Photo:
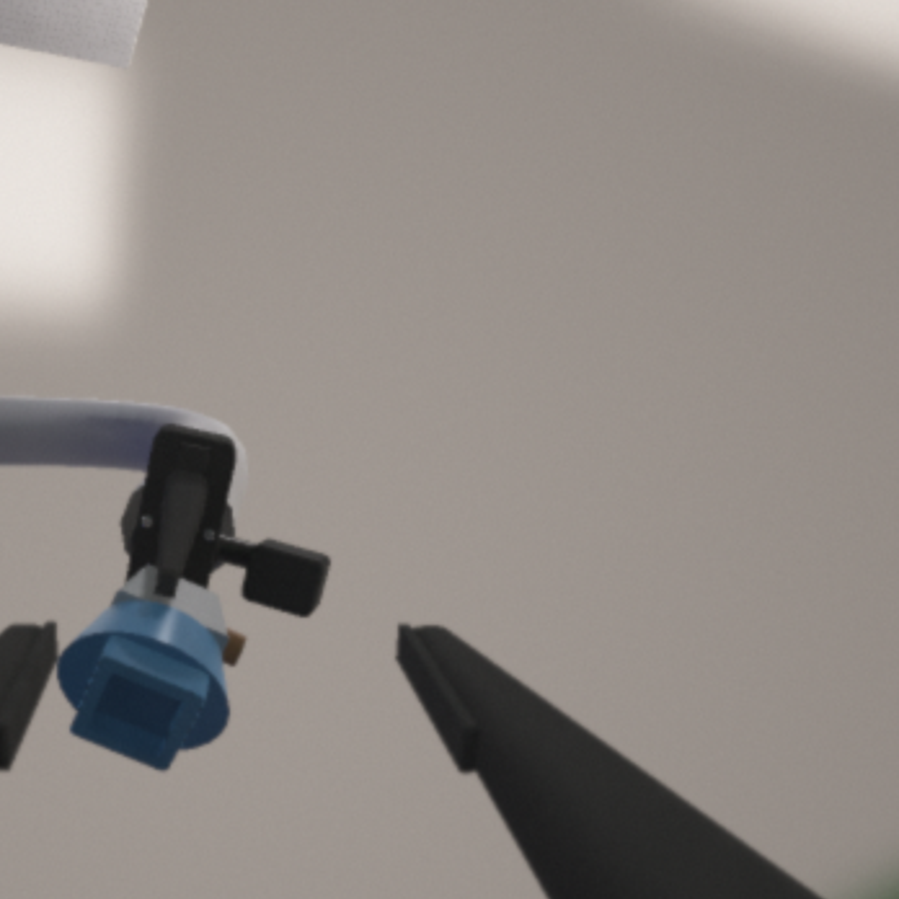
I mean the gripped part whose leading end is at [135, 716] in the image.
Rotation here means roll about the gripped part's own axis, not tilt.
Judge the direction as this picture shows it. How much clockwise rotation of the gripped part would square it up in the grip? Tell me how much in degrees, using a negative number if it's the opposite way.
-12
